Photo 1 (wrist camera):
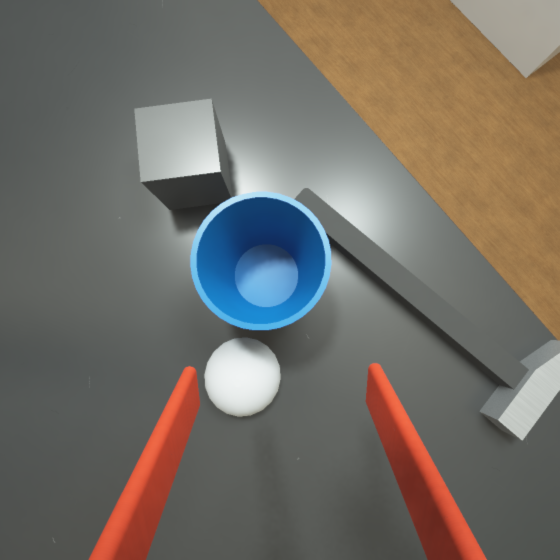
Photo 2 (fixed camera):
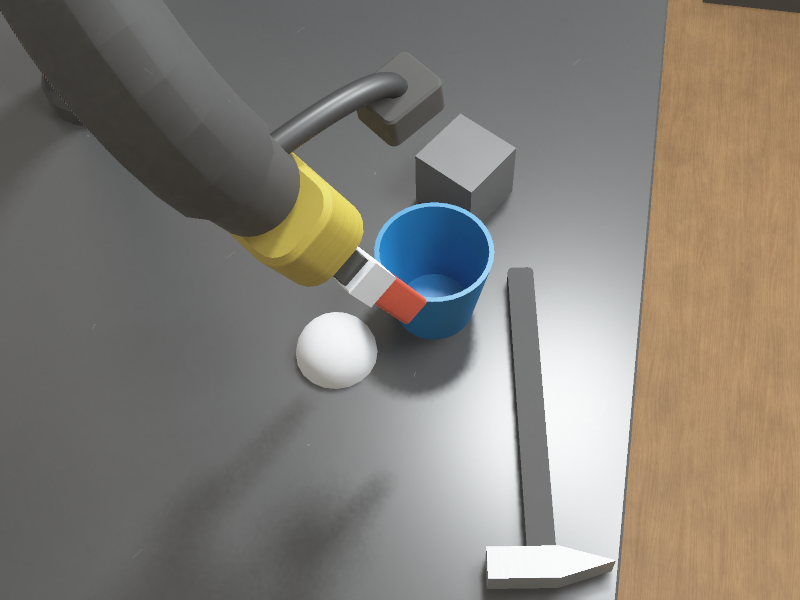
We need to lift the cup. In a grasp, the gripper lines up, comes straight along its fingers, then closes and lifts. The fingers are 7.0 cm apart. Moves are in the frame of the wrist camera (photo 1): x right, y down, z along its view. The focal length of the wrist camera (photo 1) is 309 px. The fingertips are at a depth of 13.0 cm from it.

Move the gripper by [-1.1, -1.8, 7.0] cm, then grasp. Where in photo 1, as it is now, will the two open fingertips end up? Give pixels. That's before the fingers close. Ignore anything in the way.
[210, 321] and [318, 319]

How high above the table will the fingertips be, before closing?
5.5 cm

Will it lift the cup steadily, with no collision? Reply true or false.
false
